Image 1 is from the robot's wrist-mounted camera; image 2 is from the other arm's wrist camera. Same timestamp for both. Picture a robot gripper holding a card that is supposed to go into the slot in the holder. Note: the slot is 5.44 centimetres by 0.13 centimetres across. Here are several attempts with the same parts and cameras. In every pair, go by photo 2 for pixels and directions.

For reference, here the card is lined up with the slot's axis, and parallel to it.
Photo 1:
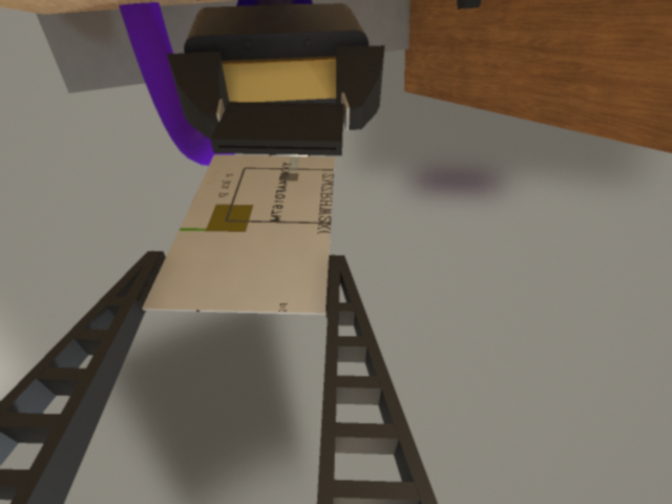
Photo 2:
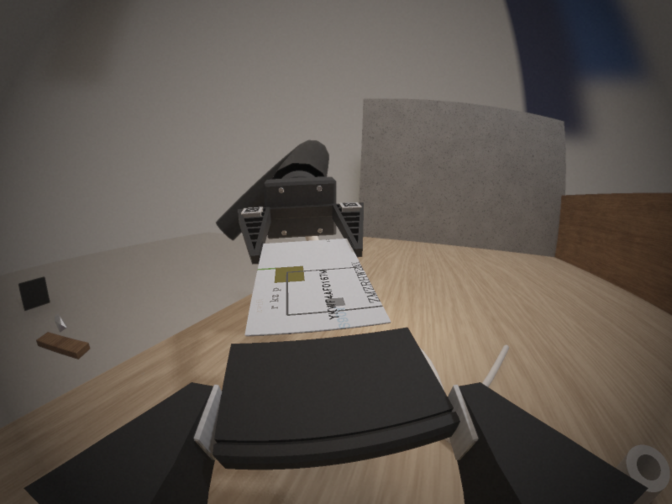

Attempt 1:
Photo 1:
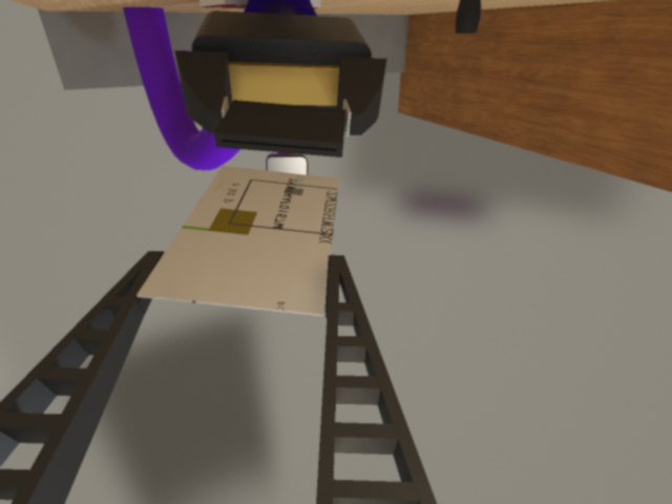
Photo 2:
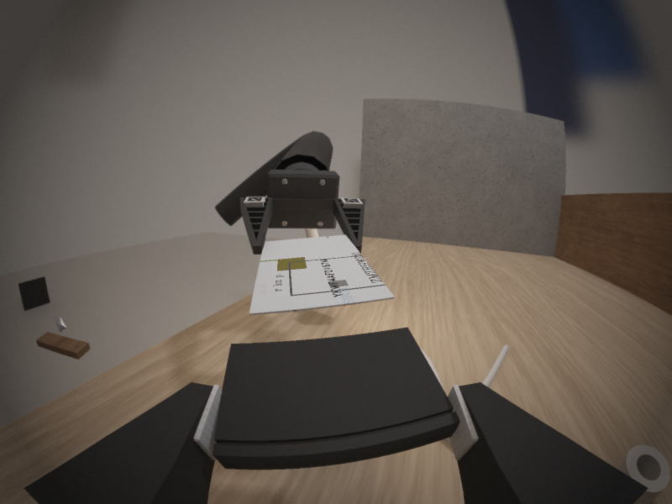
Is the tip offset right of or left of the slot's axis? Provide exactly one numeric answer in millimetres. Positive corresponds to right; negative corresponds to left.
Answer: 3.3
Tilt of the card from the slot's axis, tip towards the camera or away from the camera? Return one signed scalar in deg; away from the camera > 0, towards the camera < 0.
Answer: -4.3
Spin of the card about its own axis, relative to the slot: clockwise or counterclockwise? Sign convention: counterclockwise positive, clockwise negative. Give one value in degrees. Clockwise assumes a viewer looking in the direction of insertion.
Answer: -0.9
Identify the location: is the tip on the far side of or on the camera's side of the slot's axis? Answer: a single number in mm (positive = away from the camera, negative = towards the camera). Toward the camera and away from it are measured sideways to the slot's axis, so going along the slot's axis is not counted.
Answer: -6.7
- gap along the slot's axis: 12.6 mm

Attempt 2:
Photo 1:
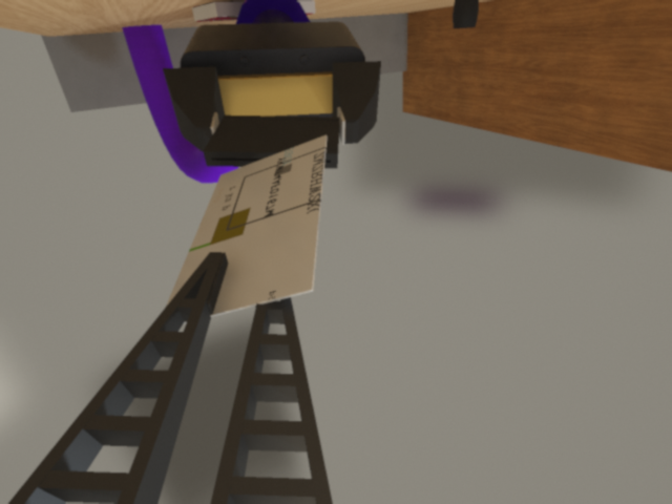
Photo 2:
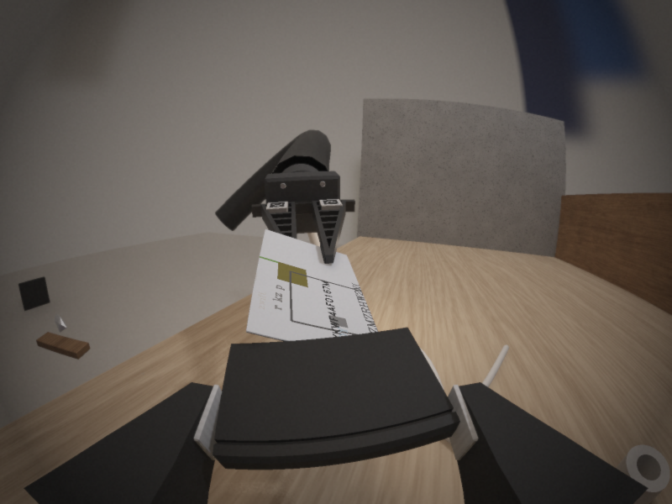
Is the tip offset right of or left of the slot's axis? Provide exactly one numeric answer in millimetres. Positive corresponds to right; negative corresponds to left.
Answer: 0.5
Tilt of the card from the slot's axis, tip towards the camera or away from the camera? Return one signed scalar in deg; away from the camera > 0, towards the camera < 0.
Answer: 2.7
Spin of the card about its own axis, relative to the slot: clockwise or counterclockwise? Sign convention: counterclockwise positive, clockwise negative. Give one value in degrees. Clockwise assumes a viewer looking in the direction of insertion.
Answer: 23.1
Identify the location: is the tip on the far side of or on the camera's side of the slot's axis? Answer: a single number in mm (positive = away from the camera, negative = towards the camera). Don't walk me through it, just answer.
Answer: 2.4
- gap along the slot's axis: 1.0 mm
